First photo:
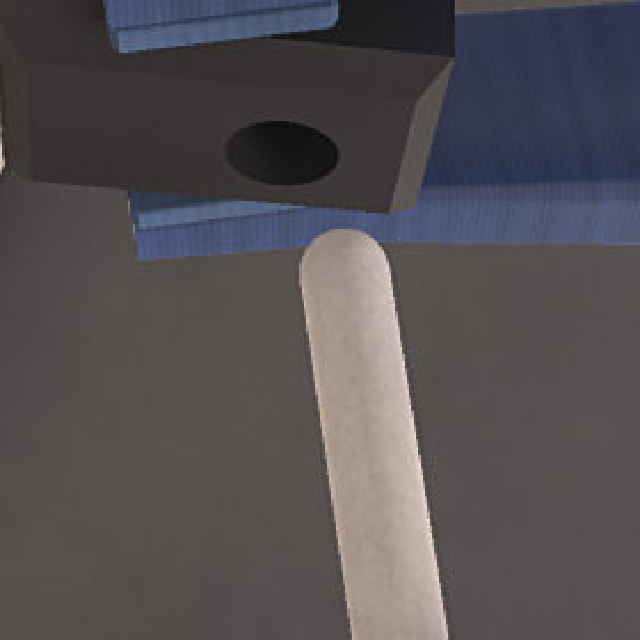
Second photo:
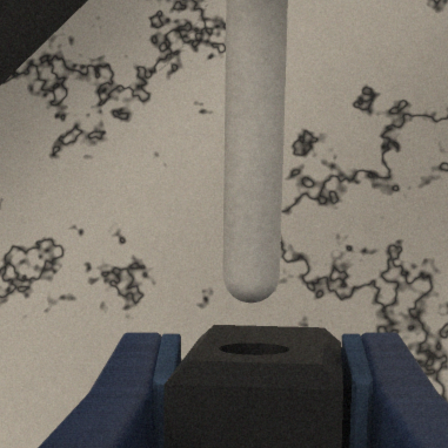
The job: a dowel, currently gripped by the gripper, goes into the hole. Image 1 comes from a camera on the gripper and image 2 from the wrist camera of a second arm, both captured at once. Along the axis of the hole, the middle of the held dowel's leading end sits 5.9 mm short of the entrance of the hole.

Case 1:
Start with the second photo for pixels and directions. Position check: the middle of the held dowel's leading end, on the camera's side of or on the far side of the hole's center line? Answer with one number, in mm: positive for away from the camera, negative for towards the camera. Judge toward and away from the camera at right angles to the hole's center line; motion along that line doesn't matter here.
-4.1
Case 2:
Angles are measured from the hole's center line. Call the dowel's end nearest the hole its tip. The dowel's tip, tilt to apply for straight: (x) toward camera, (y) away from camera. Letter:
x
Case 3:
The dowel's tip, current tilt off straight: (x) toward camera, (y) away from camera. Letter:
y
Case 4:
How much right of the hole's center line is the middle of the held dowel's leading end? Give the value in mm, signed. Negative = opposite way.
-0.5
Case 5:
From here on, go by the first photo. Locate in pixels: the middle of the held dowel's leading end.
(338, 235)
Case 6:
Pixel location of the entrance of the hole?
(282, 154)
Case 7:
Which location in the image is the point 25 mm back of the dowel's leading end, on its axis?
(389, 568)
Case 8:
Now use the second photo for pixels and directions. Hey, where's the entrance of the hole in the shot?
(254, 348)
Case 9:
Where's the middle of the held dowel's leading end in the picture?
(250, 301)
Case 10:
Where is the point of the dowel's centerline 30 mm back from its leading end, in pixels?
(256, 12)
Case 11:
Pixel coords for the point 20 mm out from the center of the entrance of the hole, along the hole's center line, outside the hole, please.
(257, 169)
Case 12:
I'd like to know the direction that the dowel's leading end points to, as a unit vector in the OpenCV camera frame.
[-0.02, 0.95, 0.30]
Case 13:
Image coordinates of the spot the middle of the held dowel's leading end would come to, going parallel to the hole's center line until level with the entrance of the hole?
(249, 355)
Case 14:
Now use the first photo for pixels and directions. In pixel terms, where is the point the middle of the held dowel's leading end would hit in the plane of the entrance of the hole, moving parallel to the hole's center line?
(340, 161)
